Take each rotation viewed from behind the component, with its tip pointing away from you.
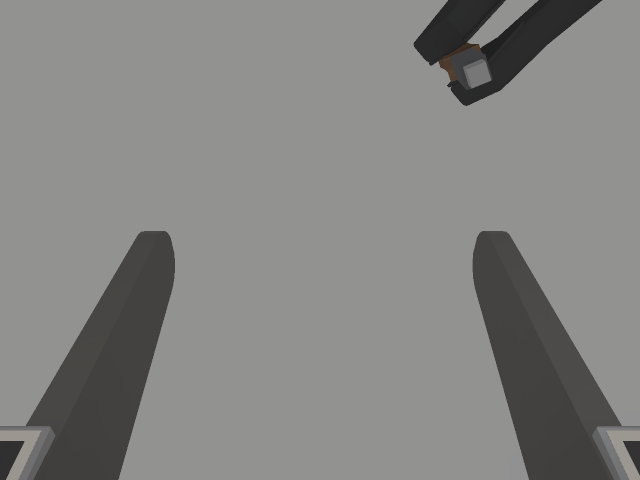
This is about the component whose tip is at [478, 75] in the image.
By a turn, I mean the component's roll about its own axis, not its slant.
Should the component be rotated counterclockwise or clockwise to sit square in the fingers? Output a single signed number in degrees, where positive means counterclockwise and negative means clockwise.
-20
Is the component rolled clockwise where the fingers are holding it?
No
